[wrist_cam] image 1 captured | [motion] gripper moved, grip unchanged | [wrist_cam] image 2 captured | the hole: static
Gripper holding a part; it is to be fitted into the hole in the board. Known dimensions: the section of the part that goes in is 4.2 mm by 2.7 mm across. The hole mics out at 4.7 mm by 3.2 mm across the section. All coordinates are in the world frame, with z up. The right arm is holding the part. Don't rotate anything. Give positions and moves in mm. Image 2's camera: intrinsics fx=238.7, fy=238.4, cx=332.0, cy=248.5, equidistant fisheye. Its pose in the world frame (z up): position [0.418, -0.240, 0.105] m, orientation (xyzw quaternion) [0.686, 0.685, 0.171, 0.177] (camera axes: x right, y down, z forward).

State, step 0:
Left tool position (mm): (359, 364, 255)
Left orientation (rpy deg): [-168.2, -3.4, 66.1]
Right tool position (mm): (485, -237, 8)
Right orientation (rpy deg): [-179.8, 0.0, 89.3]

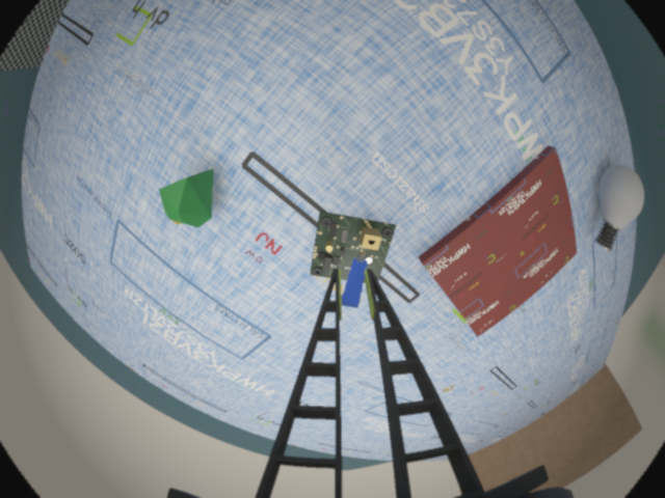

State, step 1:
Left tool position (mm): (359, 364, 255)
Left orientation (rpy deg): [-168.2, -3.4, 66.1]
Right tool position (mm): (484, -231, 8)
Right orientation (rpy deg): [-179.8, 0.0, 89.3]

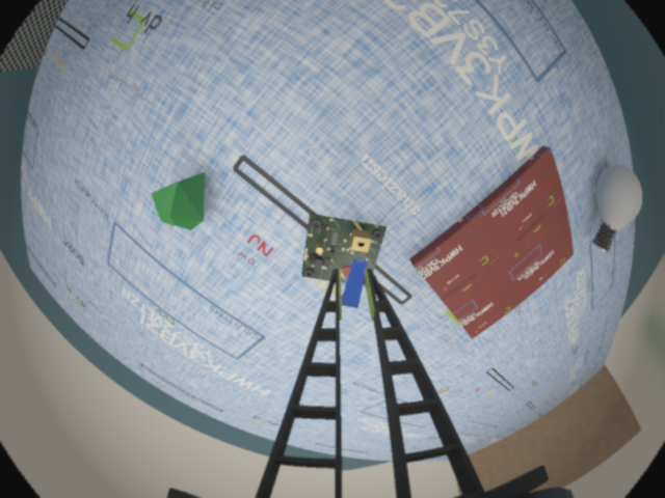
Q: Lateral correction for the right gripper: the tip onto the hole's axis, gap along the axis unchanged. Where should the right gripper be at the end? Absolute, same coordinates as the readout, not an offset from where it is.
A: (484, -231, 8)
